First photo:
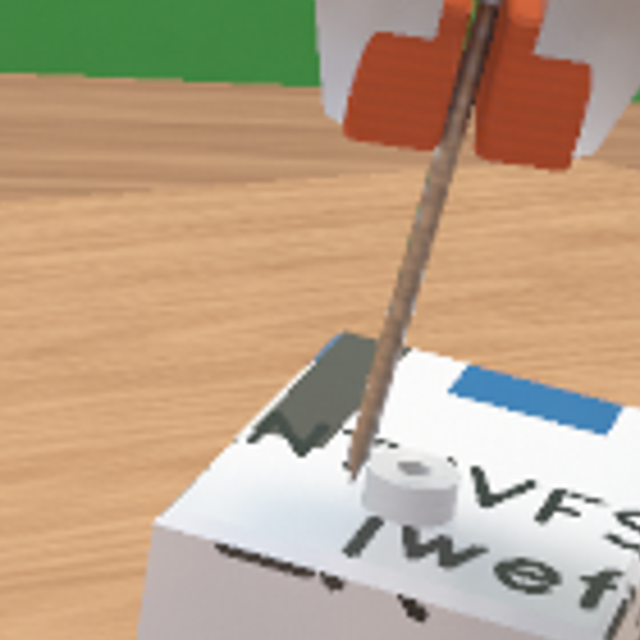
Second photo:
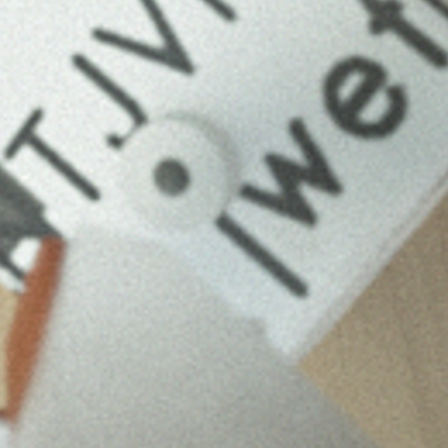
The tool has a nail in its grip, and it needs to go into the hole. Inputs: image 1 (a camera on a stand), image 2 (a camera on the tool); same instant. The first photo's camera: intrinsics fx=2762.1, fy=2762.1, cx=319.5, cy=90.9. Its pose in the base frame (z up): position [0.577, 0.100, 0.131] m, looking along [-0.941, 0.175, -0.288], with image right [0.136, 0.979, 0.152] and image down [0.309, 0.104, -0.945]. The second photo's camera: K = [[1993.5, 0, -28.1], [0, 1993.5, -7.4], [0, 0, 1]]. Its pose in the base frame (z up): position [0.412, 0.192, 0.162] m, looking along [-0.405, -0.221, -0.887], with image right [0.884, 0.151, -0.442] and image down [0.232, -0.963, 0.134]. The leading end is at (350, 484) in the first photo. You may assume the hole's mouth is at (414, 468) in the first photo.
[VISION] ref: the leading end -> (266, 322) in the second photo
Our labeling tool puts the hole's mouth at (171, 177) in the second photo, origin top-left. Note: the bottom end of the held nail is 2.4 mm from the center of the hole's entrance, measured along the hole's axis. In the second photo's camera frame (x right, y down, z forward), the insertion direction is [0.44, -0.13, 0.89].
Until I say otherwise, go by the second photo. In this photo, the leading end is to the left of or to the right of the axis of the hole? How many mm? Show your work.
Leading end at (266, 322), hole at (171, 177)
Gap along the axis ≈ 2.4 mm
Pushed straight in, it lands at (277, 313)
Its miss has a component of 109.1 px right
Scale that way ≈ 14.06 px/mm
Offset = 109.1 / 14.06 = 7.8 mm
Final answer: right, 7.8 mm

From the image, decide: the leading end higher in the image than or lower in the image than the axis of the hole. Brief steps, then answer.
Leading end at (266, 322), hole at (171, 177)
Gap along the axis ≈ 2.4 mm
Pushed straight in, it lands at (277, 313)
Its miss has a component of 122.0 px toward the bottom of the picture
Scale that way ≈ 14.21 px/mm
Offset = 122.0 / 14.21 = 8.6 mm
Final answer: lower
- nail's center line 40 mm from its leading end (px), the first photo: (488, 10)
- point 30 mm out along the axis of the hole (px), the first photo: (474, 129)
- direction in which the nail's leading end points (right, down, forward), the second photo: [0.44, -0.02, 0.90]
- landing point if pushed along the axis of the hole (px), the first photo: (345, 511)
